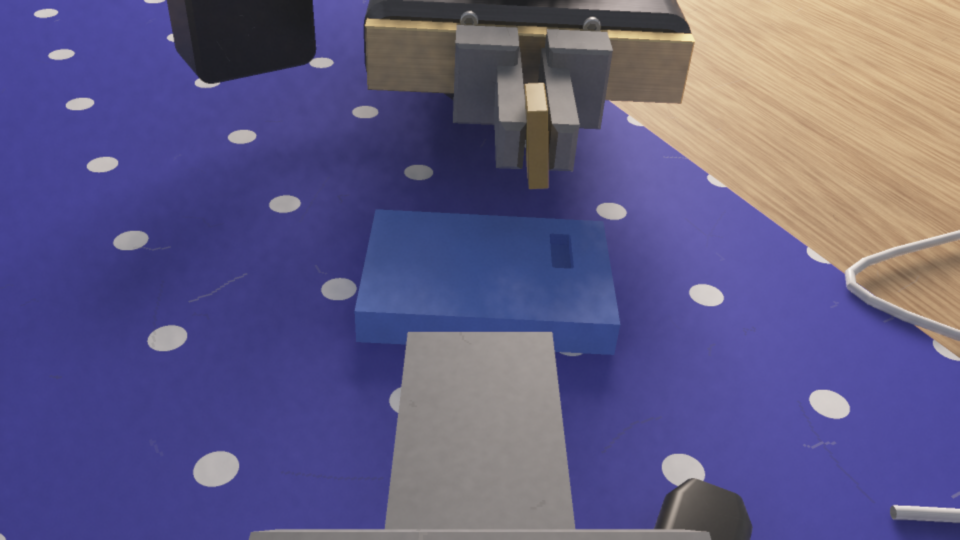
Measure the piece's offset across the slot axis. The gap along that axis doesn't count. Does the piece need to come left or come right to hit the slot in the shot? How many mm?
Right, 9 mm
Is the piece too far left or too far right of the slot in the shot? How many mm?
Left, 9 mm
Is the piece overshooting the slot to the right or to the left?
left
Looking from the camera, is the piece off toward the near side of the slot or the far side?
Near side
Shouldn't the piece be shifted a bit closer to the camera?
No
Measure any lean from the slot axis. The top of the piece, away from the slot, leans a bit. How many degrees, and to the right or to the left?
6° to the left
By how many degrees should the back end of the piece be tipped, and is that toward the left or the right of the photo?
6°, toward the right.
